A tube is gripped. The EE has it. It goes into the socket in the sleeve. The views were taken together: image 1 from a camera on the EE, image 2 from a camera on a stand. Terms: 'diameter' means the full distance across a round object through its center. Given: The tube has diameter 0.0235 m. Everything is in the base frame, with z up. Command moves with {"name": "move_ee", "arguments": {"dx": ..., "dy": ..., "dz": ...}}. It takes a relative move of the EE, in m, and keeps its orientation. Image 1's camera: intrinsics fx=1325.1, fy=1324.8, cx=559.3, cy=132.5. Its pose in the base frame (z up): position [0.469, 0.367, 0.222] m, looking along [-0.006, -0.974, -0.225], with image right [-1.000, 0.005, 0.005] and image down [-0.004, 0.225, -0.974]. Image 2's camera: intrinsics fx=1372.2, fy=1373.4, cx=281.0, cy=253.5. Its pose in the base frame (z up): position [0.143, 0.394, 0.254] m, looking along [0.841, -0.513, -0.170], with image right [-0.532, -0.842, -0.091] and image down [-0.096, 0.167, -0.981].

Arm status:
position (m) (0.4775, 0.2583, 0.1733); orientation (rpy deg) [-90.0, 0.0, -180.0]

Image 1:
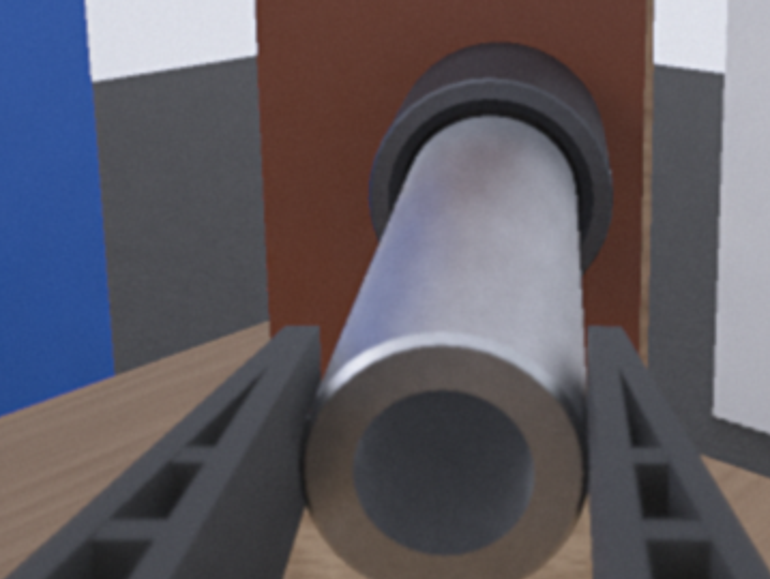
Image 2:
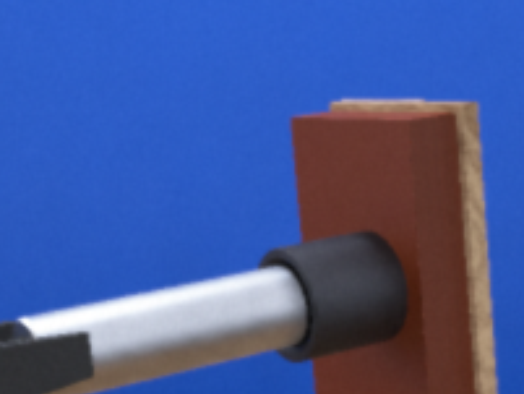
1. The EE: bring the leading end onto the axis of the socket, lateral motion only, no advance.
{"name": "move_ee", "arguments": {"dx": 0.0000, "dy": 0.0000, "dz": -0.0001}}
